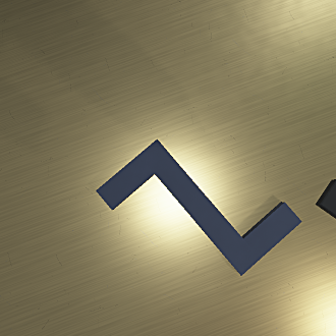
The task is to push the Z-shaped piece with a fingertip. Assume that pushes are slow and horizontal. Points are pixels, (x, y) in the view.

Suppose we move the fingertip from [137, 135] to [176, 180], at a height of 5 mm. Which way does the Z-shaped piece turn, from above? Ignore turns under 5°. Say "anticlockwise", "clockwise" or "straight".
straight
